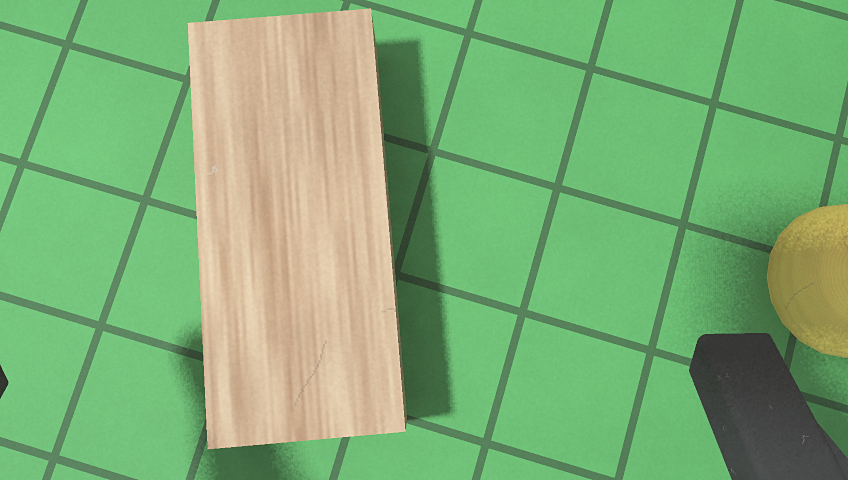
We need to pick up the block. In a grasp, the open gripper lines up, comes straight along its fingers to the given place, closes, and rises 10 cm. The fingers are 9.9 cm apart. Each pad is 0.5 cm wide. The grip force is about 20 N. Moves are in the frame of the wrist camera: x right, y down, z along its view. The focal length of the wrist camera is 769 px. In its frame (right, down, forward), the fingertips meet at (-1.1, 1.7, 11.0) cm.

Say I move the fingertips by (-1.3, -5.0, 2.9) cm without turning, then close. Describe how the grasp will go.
The fingers miss it, and close on air.

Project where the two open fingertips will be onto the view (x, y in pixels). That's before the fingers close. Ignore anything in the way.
(20, 64) and (566, 57)

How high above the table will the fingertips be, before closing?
2.8 cm

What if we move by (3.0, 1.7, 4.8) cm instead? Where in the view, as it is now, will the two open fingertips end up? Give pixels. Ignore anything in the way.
(275, 407) and (755, 398)

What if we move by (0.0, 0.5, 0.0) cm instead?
(2, 396) and (692, 384)

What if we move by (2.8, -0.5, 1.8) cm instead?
(231, 319) and (822, 309)

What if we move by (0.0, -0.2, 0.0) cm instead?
(2, 351) and (692, 340)

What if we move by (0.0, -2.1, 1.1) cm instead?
(40, 222) and (668, 212)

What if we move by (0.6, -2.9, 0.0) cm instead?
(42, 164) and (731, 154)
